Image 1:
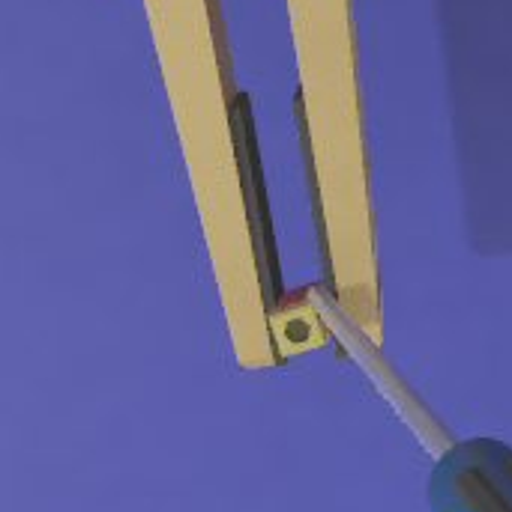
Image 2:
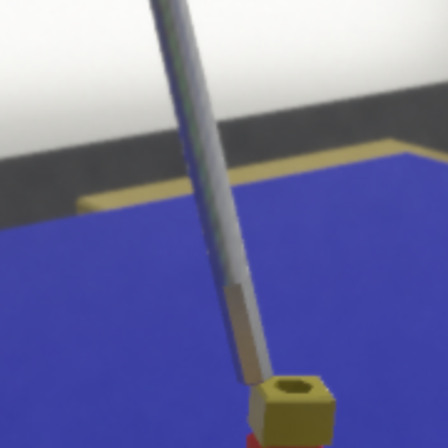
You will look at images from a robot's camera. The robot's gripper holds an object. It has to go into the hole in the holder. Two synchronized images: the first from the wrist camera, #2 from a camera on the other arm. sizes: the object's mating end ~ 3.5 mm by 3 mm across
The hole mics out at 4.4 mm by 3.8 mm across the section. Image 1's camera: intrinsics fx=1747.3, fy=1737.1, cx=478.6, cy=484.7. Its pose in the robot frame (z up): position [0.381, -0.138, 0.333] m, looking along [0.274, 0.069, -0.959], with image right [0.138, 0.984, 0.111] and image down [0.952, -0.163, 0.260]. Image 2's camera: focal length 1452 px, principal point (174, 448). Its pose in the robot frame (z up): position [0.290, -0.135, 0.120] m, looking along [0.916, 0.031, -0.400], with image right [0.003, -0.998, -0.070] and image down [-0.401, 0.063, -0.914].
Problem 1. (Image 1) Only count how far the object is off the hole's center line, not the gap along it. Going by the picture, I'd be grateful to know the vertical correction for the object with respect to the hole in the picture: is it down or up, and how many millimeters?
Down, 6.1 mm

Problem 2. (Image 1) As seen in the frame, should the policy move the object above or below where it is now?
Below

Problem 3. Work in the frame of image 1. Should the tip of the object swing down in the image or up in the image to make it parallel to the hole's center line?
down

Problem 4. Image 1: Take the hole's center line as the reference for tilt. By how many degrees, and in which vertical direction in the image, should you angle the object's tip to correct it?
4° down

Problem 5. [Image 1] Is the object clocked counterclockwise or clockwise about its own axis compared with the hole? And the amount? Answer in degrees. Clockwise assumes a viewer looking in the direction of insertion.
Can't tell exactly from this view: probably between 23° clockwise and 8° counterclockwise. I'd look again from closer, or from another side.

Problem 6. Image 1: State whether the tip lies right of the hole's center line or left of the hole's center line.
right

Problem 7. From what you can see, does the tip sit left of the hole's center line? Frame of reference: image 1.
no

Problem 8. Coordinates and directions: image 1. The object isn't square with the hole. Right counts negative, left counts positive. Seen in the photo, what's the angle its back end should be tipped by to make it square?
17°

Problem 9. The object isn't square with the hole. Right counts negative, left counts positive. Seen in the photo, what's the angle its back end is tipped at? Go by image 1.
-17°

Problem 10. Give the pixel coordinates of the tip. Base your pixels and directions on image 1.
(317, 294)

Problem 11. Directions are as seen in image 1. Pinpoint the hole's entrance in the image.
(297, 331)

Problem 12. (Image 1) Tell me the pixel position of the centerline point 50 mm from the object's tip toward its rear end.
(399, 392)

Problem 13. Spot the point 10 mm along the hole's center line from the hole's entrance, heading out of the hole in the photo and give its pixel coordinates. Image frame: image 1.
(290, 344)

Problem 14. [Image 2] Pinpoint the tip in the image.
(255, 381)

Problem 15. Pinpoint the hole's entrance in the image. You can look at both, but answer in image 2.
(293, 386)

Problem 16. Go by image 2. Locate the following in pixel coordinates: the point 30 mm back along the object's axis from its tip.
(184, 70)

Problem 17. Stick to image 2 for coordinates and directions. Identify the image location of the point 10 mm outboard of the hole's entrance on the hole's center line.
(300, 291)

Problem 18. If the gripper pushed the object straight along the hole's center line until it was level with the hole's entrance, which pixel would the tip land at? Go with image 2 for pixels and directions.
(254, 404)

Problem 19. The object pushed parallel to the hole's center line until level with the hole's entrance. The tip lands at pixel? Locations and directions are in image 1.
(318, 291)

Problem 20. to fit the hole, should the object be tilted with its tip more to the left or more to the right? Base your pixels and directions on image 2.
left

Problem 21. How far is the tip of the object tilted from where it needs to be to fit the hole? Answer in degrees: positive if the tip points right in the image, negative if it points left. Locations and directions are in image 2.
+17°
